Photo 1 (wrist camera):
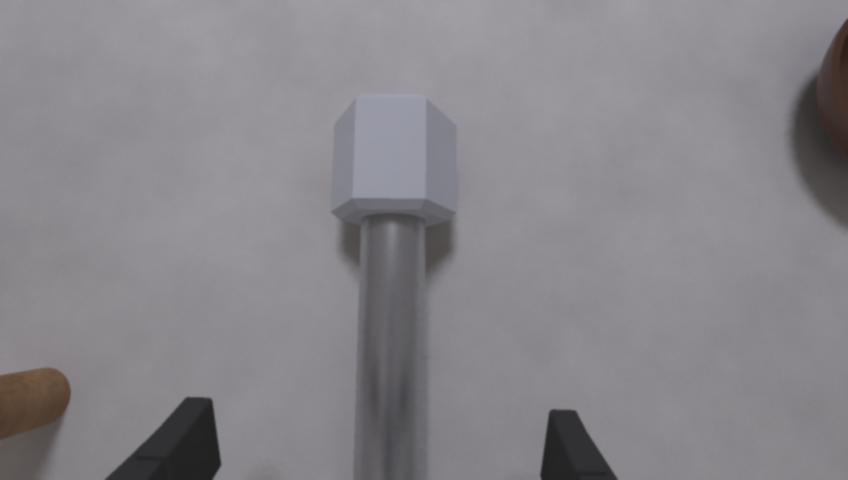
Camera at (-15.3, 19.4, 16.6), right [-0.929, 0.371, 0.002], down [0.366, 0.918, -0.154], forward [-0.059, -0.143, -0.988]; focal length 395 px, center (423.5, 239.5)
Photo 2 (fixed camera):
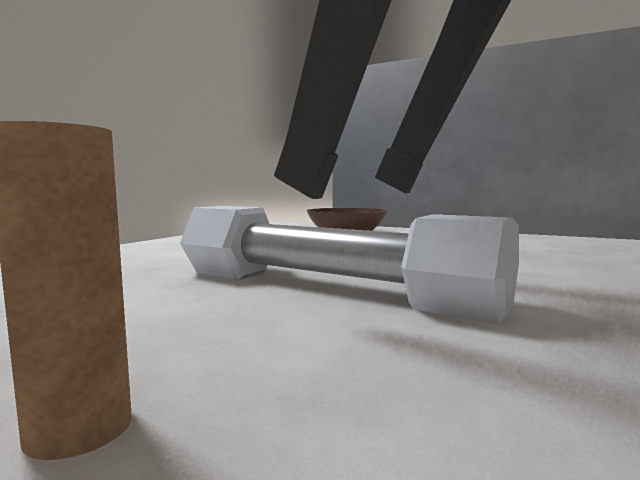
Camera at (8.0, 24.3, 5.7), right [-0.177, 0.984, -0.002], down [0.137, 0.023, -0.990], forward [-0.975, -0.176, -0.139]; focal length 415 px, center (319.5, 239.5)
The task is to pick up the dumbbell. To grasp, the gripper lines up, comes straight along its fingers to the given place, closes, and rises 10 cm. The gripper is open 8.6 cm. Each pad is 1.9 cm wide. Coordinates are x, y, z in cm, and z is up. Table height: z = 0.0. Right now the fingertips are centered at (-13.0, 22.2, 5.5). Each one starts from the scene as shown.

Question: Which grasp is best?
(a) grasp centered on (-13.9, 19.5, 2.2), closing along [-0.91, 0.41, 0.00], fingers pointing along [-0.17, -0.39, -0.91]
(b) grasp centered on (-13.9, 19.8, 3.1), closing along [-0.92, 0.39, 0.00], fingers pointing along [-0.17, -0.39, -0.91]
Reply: (a)

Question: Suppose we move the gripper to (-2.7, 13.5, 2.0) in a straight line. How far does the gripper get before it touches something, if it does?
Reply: About 8.1 cm

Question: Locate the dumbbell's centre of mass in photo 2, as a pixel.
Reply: (326, 250)

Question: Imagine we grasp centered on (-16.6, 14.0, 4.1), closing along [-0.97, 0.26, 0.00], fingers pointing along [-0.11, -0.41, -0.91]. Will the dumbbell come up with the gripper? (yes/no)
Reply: no

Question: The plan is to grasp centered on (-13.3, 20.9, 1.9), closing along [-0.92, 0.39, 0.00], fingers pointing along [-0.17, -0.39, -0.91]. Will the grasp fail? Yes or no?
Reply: No

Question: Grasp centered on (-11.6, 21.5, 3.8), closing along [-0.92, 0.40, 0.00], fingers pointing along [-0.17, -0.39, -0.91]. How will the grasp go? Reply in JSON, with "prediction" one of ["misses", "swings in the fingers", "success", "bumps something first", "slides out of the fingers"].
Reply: {"prediction": "misses"}

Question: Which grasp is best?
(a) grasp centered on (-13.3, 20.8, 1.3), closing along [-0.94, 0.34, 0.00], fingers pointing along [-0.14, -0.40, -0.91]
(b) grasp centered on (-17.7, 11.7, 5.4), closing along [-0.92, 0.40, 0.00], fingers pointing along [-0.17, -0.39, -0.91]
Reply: (a)

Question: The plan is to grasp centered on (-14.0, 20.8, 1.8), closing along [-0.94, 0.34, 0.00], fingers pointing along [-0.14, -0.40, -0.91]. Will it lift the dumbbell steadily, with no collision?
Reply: Yes

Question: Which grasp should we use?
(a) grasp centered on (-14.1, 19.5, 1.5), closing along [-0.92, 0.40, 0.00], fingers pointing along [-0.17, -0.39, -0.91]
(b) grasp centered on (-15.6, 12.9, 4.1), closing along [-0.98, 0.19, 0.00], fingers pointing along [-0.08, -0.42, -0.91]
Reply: (a)

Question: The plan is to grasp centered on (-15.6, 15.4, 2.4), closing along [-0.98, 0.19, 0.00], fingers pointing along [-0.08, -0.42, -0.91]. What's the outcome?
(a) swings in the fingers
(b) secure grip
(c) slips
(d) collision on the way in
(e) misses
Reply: c

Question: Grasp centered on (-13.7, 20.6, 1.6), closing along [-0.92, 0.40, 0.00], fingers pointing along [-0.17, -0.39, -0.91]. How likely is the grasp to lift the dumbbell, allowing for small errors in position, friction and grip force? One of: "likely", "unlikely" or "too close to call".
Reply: likely

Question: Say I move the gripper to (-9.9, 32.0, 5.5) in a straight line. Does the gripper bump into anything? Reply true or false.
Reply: false
